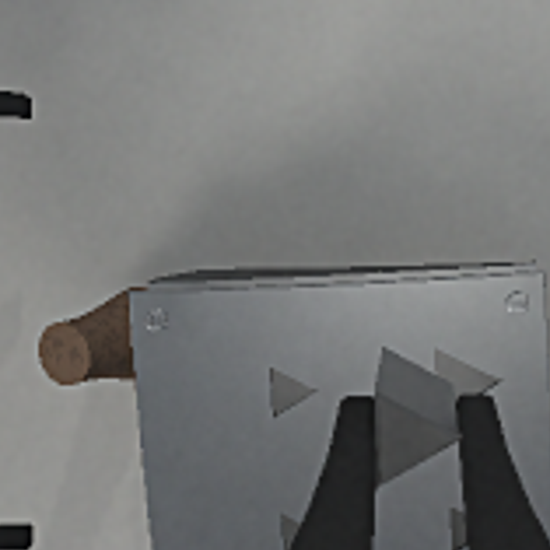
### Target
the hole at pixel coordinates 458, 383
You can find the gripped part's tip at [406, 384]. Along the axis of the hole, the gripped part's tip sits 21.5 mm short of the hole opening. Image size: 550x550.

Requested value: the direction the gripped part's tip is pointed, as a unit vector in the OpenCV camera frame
[-0.01, 0.10, 1.00]
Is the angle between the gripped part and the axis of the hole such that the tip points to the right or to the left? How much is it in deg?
0°
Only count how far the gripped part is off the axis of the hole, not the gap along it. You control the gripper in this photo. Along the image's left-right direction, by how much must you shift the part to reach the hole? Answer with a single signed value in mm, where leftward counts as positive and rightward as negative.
-9 mm
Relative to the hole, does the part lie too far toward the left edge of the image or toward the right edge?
It lies too far toward the left edge.
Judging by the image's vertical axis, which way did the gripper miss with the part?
Up
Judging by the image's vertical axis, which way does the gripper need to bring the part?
Down
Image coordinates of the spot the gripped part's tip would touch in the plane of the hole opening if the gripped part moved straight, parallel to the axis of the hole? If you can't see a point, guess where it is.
[407, 362]
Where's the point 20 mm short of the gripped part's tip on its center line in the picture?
[405, 406]
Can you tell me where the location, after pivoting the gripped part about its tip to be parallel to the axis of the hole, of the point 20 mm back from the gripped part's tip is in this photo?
[405, 409]
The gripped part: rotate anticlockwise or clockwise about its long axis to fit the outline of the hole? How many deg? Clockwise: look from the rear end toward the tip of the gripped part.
anticlockwise, 2°
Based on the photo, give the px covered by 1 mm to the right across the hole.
5.3
